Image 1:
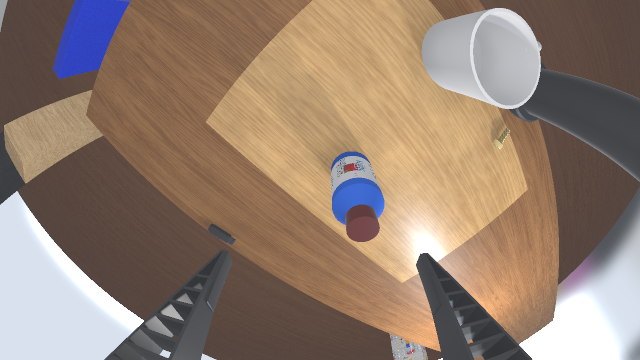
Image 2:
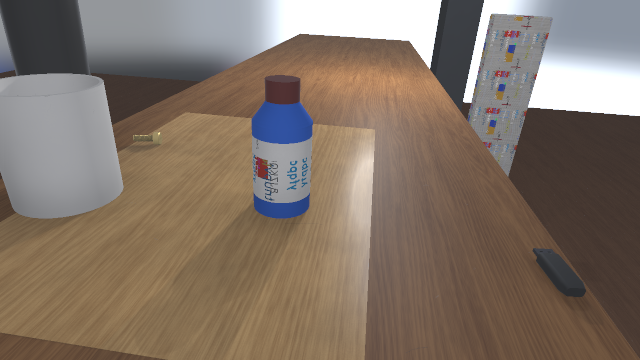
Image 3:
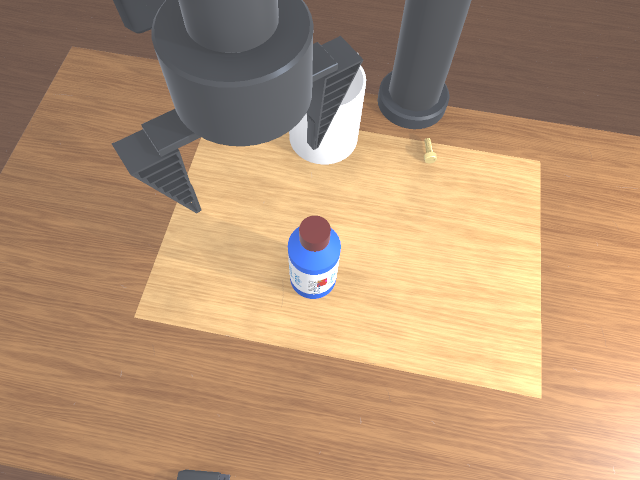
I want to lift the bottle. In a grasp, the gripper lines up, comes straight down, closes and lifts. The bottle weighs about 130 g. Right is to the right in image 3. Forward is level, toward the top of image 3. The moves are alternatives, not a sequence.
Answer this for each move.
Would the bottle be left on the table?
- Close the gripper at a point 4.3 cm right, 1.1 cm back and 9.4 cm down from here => No
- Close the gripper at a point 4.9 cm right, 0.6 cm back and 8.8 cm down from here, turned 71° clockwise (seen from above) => No
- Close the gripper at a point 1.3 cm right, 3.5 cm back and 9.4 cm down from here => Yes
